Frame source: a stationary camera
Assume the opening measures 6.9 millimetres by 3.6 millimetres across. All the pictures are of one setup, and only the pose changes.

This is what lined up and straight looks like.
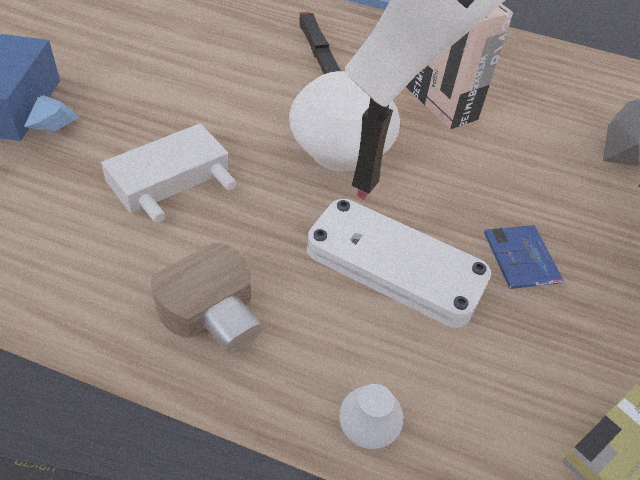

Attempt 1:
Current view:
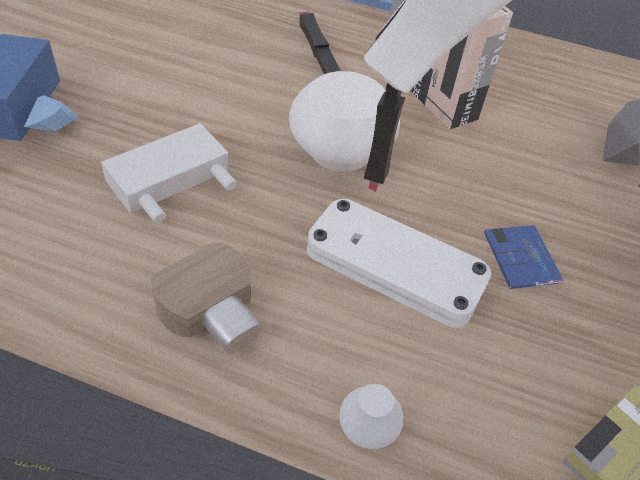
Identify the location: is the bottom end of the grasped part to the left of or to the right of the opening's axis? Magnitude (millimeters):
3.4 mm right
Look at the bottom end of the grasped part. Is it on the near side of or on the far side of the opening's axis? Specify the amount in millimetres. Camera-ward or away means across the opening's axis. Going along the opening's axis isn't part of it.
2.8 mm to the far side

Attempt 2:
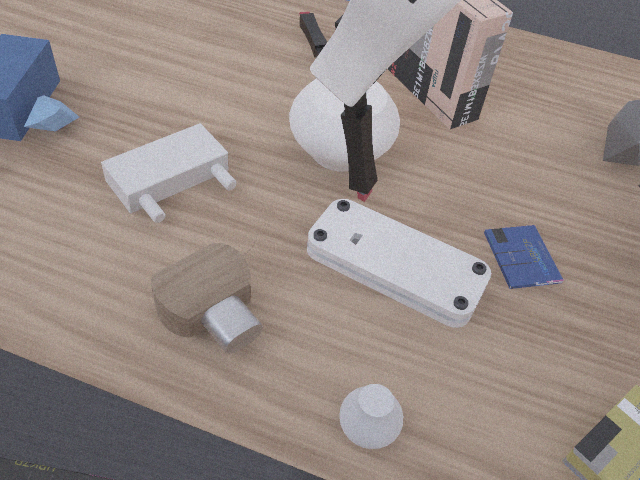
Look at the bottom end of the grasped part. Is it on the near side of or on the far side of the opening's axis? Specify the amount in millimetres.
3.9 mm to the near side

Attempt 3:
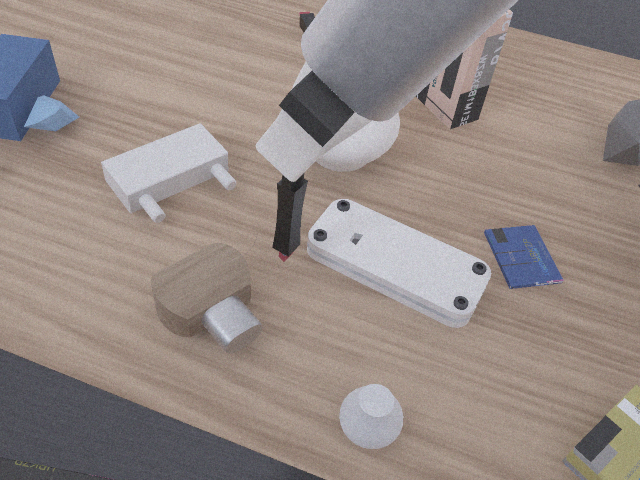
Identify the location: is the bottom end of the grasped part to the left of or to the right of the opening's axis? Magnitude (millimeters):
27.9 mm left
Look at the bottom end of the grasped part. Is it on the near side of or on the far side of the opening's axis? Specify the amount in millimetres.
14.8 mm to the near side

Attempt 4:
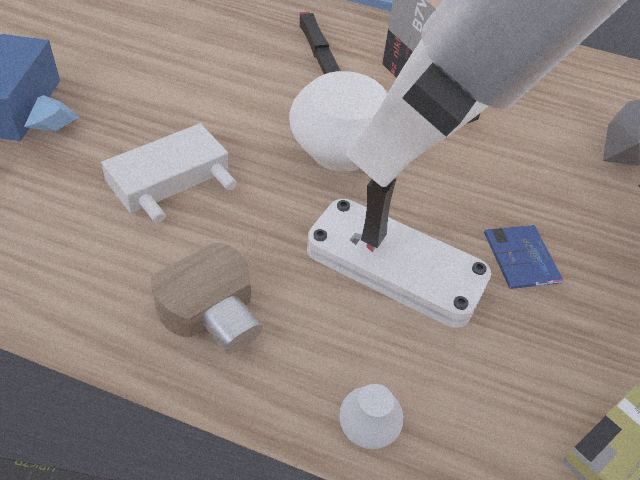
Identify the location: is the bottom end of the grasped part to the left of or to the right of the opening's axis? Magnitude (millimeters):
7.4 mm right
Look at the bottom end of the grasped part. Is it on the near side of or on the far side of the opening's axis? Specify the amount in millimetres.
2.7 mm to the near side

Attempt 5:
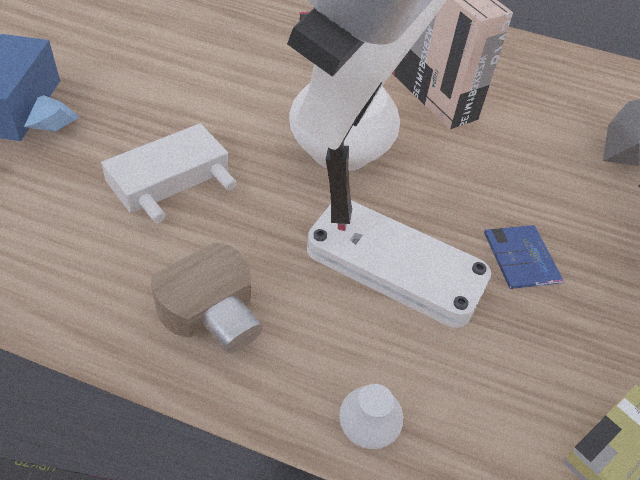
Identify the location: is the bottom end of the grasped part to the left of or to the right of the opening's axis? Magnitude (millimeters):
6.3 mm left
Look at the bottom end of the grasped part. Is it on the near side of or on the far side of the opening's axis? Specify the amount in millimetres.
2.5 mm to the far side

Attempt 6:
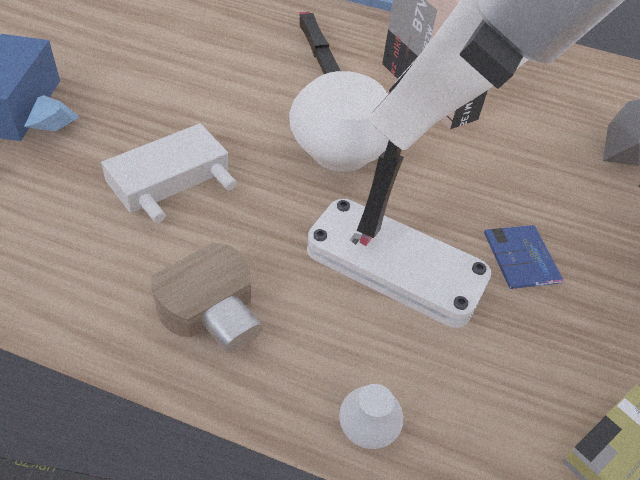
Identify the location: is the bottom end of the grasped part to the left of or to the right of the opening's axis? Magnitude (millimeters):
4.0 mm right
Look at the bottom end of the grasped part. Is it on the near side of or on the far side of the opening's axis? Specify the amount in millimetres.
2.7 mm to the near side

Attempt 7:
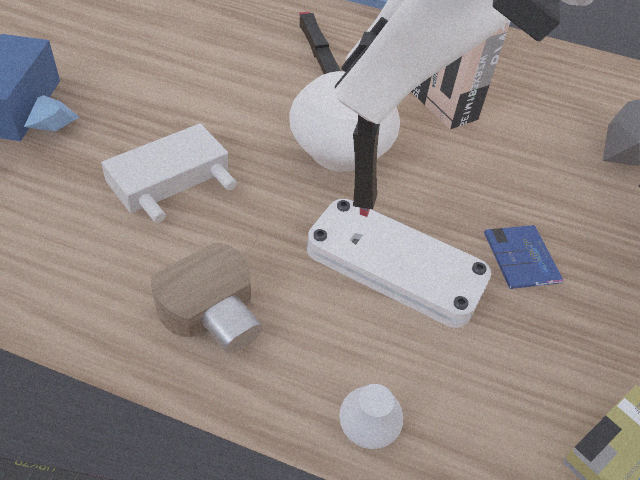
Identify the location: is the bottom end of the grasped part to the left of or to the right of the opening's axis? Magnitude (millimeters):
1.7 mm right
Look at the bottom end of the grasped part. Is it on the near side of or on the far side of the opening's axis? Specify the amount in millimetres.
5.0 mm to the near side
